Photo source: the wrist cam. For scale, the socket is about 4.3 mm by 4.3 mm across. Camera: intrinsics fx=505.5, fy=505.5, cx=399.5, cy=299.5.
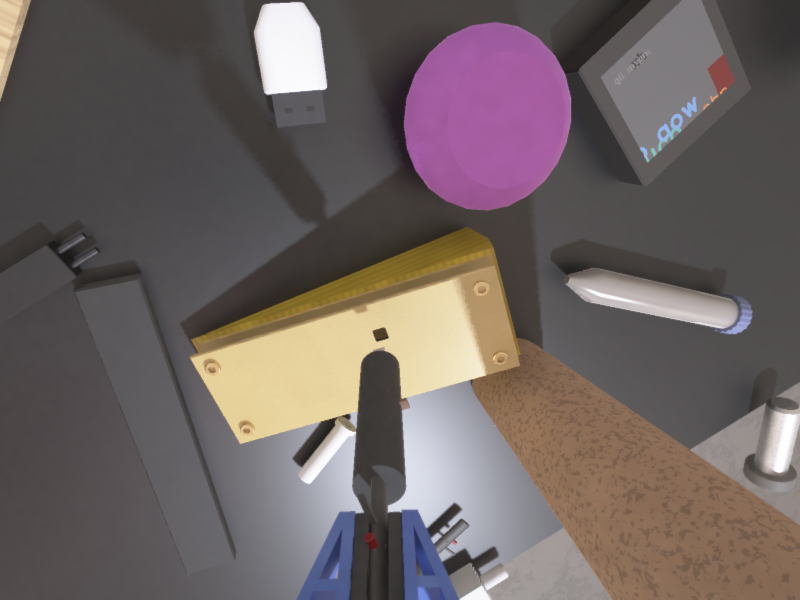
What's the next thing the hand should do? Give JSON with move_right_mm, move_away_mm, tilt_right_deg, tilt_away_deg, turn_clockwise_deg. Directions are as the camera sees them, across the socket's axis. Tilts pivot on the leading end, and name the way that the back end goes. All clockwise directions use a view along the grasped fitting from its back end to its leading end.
{"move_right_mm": 0.0, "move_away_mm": 0.0, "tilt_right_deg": 0, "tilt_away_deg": 0, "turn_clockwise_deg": 0}

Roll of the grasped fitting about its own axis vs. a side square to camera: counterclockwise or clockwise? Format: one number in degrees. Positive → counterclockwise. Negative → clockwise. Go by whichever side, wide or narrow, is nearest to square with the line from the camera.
+19

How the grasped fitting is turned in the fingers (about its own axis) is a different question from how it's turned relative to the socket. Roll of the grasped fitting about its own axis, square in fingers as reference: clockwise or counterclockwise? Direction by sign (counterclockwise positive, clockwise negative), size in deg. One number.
+17

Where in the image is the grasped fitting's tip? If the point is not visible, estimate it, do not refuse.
[380, 352]

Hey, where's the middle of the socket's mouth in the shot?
[380, 334]

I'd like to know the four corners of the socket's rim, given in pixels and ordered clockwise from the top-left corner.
[371, 330], [385, 326], [389, 338], [376, 342]

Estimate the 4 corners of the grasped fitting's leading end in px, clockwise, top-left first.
[373, 349], [383, 346], [387, 355], [376, 358]

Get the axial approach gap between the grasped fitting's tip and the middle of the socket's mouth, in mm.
10.8

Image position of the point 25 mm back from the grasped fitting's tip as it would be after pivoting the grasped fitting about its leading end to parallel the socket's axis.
[379, 406]

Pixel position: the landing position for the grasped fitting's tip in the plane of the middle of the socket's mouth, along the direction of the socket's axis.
[380, 334]
